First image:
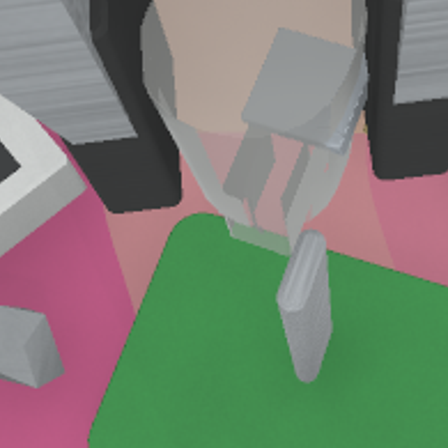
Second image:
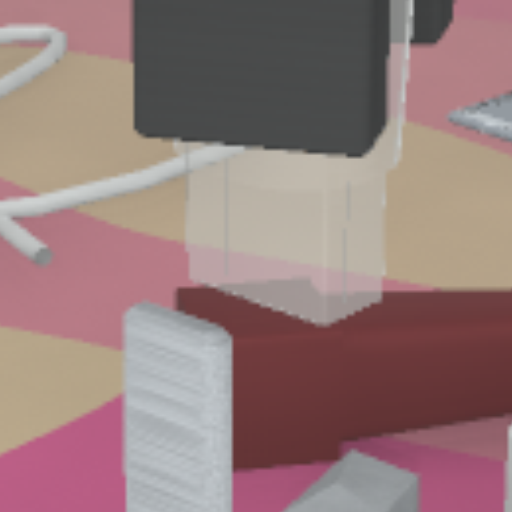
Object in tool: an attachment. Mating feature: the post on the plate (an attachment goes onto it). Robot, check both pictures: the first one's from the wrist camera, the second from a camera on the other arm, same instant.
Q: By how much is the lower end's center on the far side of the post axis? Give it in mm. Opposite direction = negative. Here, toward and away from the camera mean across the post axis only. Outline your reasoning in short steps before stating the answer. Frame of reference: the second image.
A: The second image: lower end at (284, 289), post at (177, 317)
The first image: lower end at (282, 192), post at (301, 267)
Let g be the gap along the axis, d the offset away from the second image's camera, and s the offset to the right in the second image
s ≈ 10.1 mm
In the second image it looks 2.6 mm out along the axis: 0.92 g + 0.4 d - 0.01 s = 2.6
In the first image it looks -1.0 mm across the axis (right is positive): -0.98 d - 0.22 s = -1.0
Solving: g = 3.5 mm, d = -1.2 mm
Final answer: -1.2
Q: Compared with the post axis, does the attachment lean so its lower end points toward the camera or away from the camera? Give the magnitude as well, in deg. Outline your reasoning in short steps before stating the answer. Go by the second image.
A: Lower end at (284, 289)
10 mm back along its center line: (285, 190)
If it were straight, that would be at (285, 190)
The difference has a component of 0.0 px away from the camera
At about 3.89 px/mm, that's 0.0 / 3.89 = 0.0 mm
Its tail end leans asin(0.0 / 10) = 0° that way
Final answer: 0°
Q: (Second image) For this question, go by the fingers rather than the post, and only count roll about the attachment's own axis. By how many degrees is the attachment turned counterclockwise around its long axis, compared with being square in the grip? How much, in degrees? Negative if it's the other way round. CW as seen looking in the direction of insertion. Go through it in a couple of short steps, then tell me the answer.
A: Across its lower end, its midline runs from (216, 265) to (354, 313)
Square in the fingers, that would run from (196, 280) to (373, 298)
So it's rolled about 27° clockwise
Final answer: -27
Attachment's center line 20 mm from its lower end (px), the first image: (271, 130)
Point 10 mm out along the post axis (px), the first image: (297, 244)
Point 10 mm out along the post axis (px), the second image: (177, 219)
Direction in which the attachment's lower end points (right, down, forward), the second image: [-0.01, 0.91, 0.42]
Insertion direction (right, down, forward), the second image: [-0.01, 0.91, 0.42]
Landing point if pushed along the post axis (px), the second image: (284, 323)
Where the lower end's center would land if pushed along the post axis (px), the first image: (283, 201)
